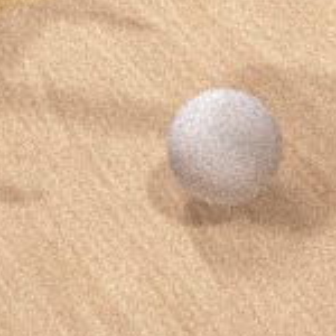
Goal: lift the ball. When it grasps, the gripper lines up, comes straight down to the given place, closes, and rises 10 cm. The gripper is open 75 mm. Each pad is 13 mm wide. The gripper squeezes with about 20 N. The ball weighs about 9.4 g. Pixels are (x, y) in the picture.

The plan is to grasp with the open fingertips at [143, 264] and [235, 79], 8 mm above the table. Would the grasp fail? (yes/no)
no
